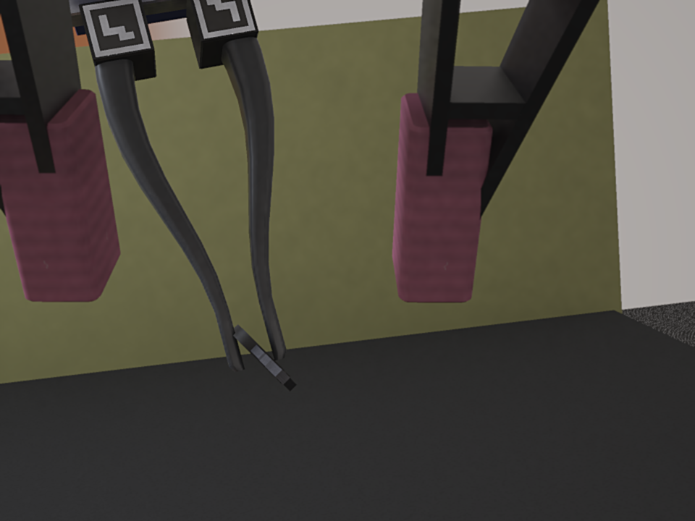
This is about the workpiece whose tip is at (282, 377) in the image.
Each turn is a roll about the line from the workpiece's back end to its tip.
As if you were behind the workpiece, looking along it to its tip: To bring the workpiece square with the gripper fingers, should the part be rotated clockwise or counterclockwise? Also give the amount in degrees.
Counterclockwise, 30°
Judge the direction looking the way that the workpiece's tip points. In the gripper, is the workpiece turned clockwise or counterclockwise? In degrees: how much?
Clockwise, 30°
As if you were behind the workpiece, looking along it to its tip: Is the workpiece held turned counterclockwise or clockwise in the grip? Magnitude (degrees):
Clockwise, 30°
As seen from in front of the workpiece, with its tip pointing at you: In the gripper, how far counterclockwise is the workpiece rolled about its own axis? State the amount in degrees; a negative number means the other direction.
30
